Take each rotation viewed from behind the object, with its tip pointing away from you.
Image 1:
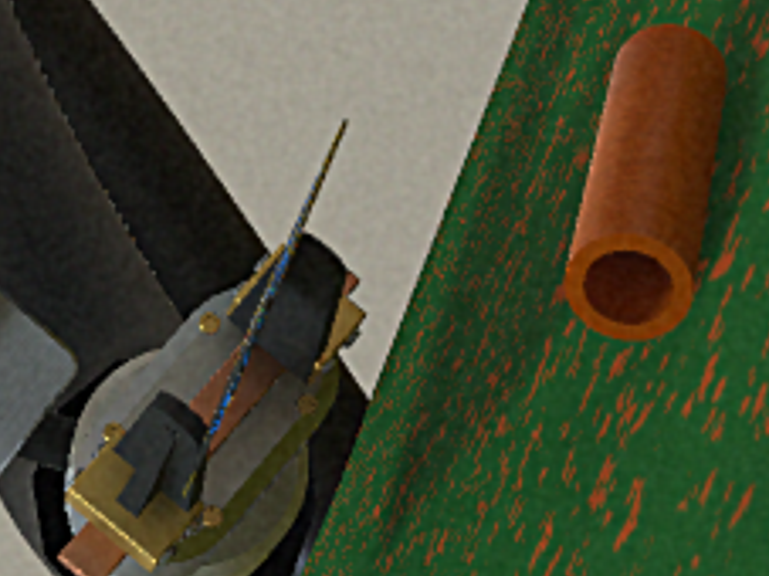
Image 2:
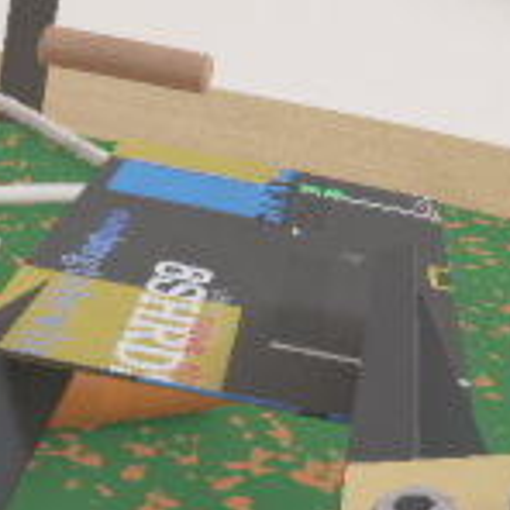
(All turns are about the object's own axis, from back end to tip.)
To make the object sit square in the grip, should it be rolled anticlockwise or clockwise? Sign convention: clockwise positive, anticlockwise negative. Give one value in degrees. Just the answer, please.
-17
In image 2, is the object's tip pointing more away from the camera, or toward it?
Away
